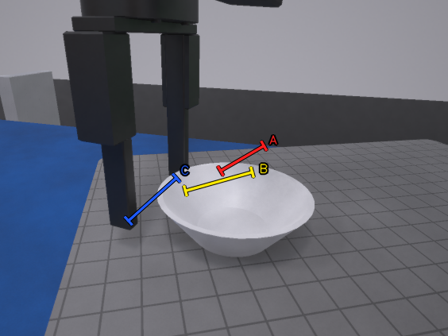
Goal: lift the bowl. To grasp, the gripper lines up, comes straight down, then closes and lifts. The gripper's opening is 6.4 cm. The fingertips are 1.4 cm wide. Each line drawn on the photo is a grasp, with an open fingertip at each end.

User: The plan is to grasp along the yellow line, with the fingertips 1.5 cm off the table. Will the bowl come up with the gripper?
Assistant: No
